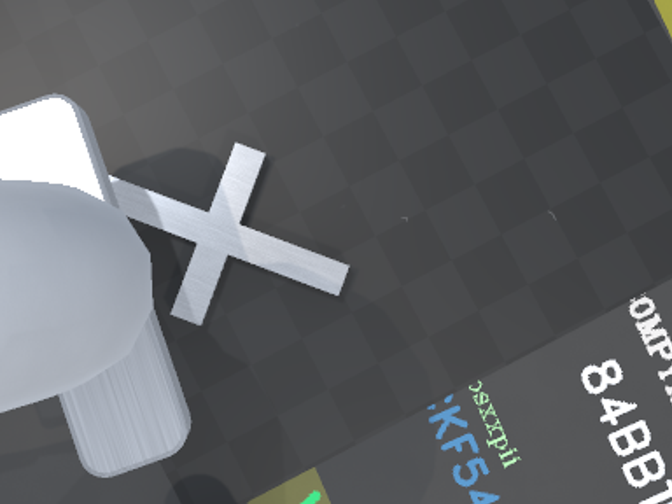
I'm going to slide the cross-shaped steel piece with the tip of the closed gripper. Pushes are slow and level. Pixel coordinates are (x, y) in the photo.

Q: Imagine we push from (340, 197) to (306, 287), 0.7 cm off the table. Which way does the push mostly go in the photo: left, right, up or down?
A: down

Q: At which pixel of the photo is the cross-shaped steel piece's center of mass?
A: (218, 233)

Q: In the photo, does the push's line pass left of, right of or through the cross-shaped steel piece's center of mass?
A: Right of it

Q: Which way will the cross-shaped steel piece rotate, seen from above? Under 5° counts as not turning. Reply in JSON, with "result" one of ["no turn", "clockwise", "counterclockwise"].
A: {"result": "clockwise"}
